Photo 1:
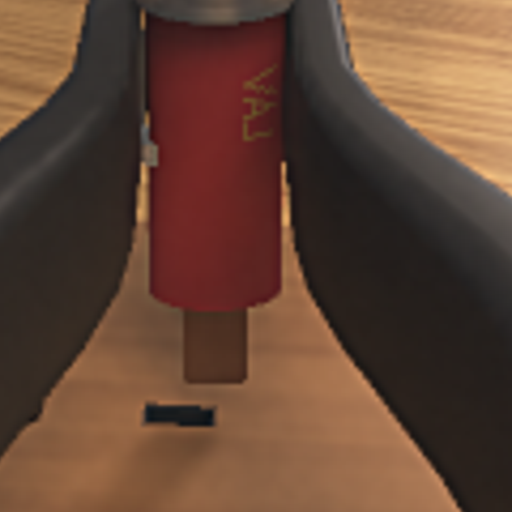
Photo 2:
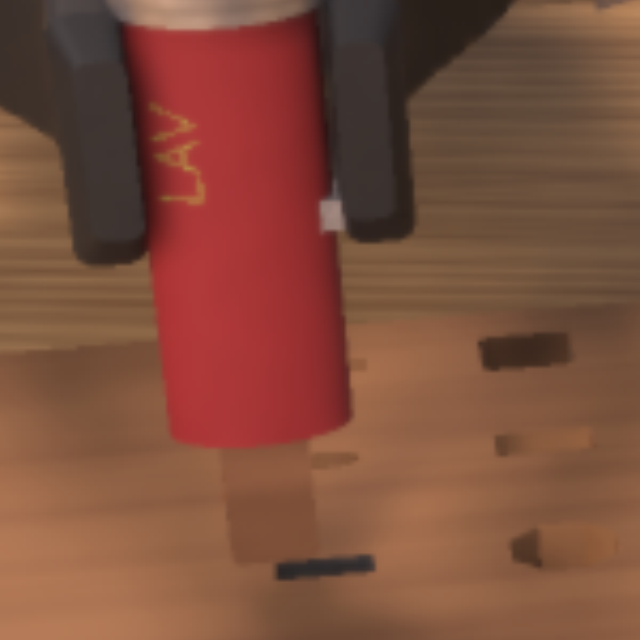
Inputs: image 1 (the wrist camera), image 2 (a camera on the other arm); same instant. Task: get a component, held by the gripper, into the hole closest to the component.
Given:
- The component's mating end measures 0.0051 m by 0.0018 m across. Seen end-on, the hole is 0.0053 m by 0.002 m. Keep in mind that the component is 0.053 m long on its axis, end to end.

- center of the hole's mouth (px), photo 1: x=179, y=415
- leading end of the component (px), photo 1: x=215, y=378
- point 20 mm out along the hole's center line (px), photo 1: x=180, y=200
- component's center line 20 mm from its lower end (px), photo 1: x=215, y=160
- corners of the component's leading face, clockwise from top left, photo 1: x=187, y=373, x=242, y=372, x=243, y=384, x=187, y=384
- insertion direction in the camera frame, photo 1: [-0.01, 0.92, 0.38]
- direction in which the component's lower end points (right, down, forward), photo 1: [0.00, 0.93, 0.36]
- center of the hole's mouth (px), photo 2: x=325, y=567
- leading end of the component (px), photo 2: x=275, y=555
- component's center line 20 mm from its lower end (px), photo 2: x=242, y=235
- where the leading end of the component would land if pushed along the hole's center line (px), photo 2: x=279, y=587
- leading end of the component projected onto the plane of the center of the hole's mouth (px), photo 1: x=214, y=399
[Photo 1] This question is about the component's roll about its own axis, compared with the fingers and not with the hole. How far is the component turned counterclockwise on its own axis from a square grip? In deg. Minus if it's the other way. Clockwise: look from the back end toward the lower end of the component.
1.4
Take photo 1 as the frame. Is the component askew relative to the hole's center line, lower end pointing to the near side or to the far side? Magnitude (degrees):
1.3 deg to the near side
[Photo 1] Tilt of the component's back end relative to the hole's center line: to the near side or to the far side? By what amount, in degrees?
1.3 deg to the far side
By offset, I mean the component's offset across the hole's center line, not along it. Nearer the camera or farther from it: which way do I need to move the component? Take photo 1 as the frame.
Nearer the camera.
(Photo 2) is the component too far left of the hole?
yes
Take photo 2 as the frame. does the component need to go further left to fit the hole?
no
